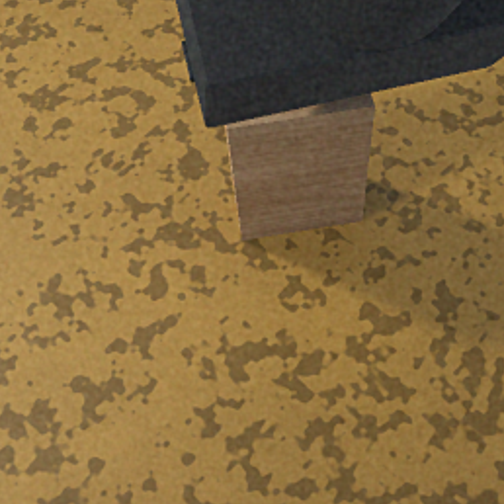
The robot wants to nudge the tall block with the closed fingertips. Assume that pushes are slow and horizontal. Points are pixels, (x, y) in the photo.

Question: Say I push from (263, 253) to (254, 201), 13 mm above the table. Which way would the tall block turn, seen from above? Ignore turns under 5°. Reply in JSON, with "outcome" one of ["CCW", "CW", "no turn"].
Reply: {"outcome": "CW"}

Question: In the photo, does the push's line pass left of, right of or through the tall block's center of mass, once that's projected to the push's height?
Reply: Left of it

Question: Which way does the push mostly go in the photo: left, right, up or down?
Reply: up
